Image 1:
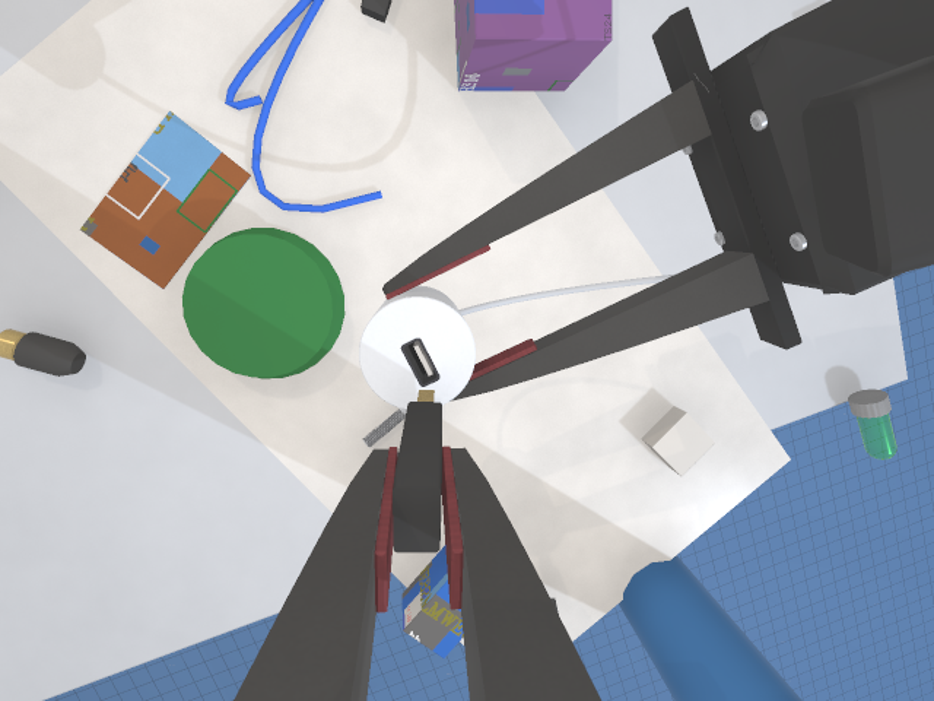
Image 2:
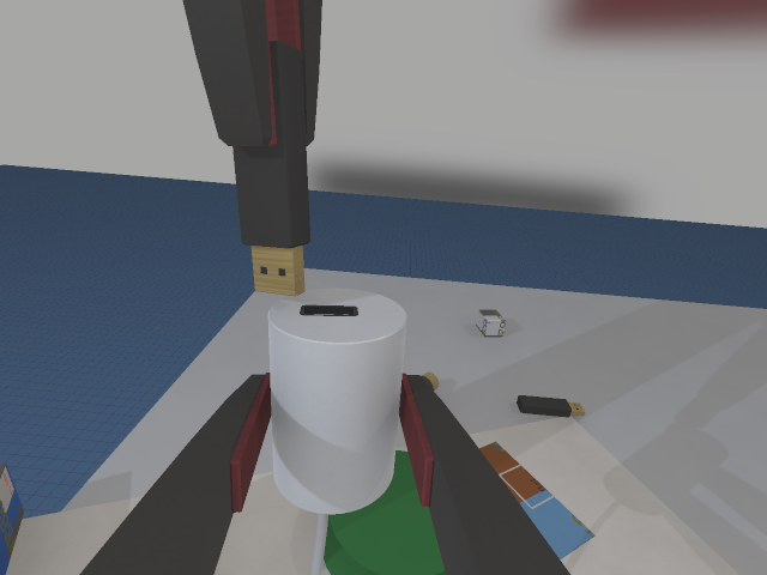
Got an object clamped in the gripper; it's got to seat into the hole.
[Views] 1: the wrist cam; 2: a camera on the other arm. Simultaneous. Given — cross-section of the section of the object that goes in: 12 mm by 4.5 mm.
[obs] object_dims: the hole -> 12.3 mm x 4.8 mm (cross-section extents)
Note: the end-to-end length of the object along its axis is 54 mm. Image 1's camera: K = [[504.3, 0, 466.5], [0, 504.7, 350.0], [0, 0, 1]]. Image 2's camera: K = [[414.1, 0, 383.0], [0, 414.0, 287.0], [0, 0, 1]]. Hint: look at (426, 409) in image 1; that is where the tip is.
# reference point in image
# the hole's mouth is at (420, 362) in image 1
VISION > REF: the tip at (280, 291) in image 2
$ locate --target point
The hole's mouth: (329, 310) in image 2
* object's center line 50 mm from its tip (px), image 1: (417, 508)
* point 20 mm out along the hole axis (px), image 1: (420, 379)
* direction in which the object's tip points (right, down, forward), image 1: [-0.04, -0.27, 0.96]
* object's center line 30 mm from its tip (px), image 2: (271, 165)
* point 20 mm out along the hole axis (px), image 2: (330, 229)
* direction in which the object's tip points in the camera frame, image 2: [0.00, 0.96, 0.27]
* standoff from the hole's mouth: 3 mm
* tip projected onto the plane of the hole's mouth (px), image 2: (280, 302)
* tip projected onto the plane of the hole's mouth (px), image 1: (426, 406)
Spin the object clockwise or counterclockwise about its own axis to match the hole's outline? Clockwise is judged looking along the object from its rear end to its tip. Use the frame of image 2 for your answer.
counterclockwise
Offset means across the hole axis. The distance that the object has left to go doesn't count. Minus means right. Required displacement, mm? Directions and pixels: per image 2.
-12 mm
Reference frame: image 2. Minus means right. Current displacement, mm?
12 mm
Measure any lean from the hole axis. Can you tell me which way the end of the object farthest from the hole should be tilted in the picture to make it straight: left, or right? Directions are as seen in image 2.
Right
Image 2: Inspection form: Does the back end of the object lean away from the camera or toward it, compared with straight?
The back end leans 4° away from the camera.
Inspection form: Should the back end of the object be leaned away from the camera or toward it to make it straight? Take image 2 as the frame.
The back end should be leaned 4° toward the camera.
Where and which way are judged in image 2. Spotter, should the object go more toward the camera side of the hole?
Yes
